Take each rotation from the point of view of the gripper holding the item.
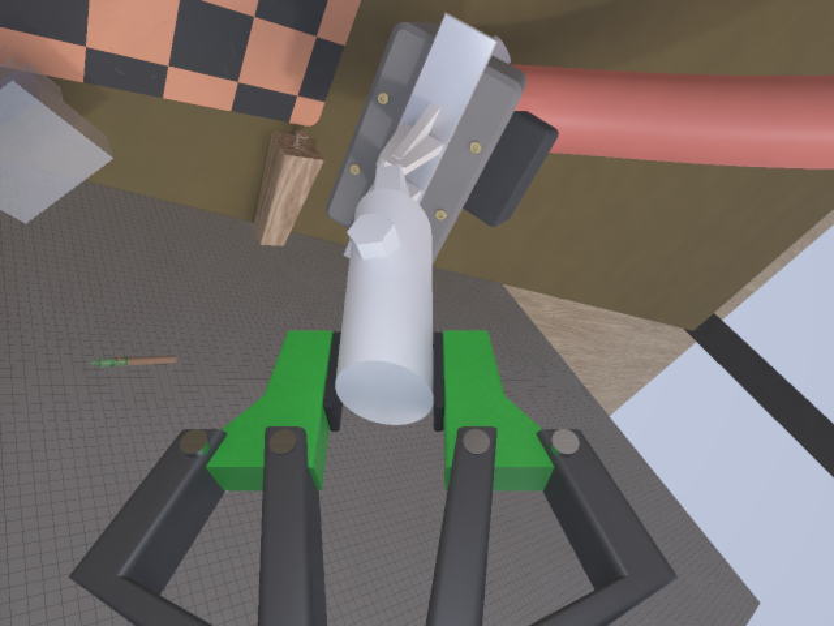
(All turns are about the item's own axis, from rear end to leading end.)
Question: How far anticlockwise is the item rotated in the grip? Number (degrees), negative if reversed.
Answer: 11
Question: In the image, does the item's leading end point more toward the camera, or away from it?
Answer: Away
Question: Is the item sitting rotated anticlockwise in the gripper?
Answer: Yes
